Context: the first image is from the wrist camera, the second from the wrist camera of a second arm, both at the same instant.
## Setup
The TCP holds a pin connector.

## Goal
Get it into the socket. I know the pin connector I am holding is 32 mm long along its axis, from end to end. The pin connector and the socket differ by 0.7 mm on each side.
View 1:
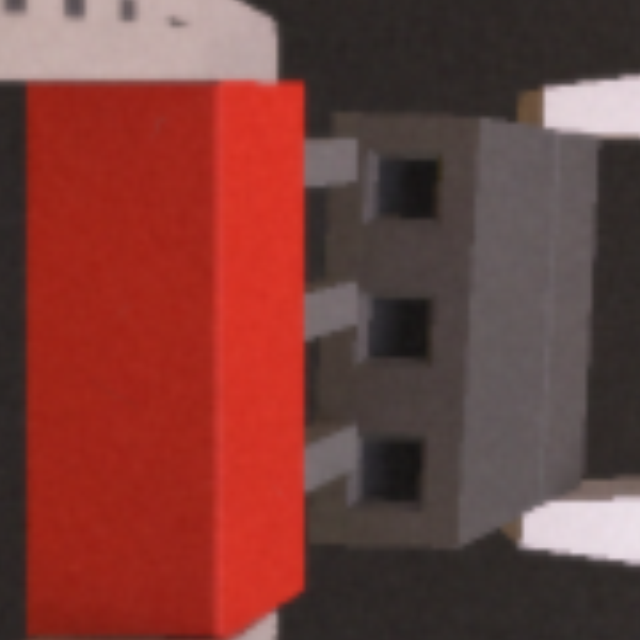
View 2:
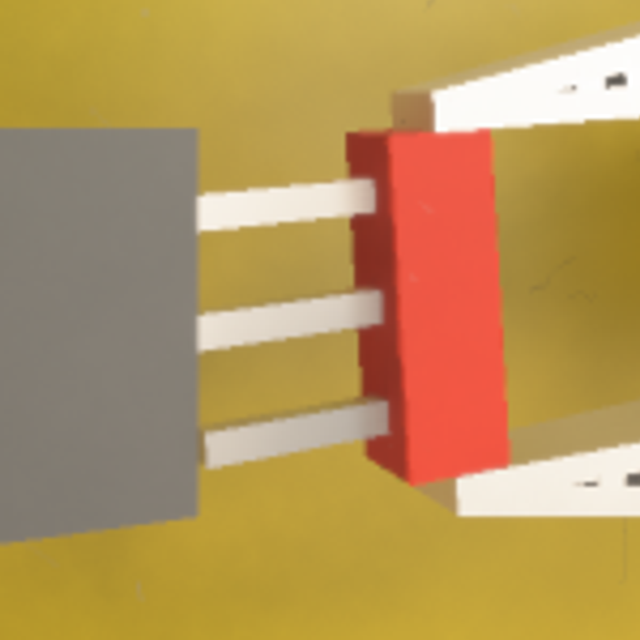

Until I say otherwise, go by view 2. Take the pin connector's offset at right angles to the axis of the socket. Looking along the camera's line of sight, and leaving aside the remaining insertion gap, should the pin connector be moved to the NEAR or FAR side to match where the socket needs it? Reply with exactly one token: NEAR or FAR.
NEAR
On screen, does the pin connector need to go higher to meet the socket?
Yes
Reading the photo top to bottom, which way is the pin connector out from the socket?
Toward the bottom
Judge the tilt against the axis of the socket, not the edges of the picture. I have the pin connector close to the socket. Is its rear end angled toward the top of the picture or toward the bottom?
Top
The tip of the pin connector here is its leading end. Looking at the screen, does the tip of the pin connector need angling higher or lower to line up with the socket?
Higher
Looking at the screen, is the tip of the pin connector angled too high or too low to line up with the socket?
Too low
